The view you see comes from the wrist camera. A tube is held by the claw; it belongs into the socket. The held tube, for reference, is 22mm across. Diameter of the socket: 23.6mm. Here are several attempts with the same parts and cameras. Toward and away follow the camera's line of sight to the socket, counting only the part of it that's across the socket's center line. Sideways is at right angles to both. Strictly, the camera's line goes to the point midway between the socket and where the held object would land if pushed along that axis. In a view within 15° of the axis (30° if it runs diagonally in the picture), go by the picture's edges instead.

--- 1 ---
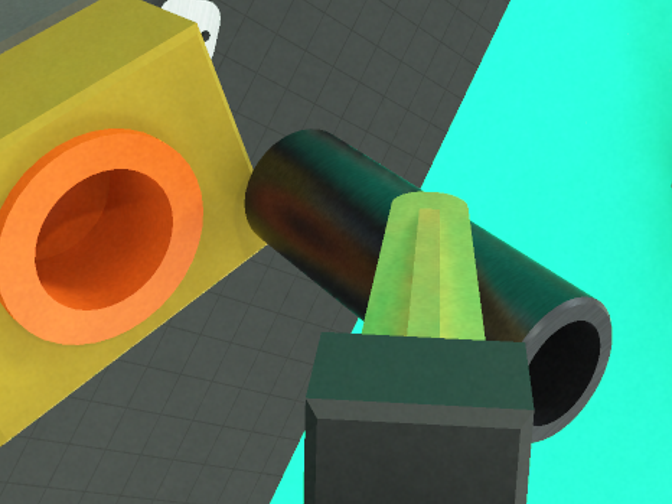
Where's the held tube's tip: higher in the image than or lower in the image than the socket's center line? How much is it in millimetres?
24 mm higher

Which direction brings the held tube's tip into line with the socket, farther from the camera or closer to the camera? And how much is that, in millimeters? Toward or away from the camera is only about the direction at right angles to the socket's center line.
25 mm closer

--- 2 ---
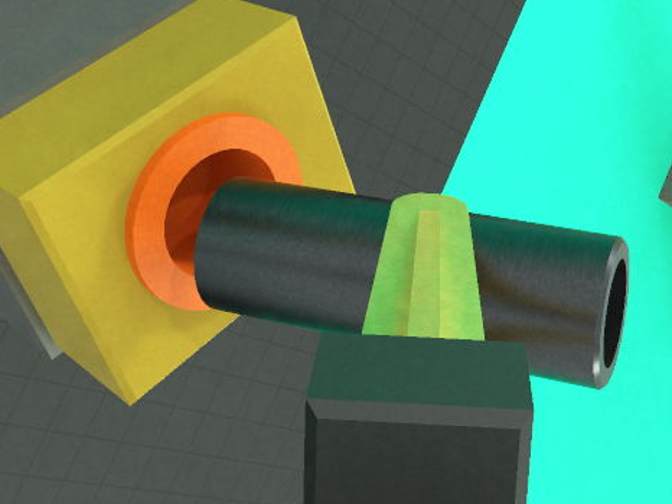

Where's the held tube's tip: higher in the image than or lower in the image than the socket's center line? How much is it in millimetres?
3 mm lower

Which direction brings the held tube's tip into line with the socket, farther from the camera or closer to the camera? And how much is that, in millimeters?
4 mm farther
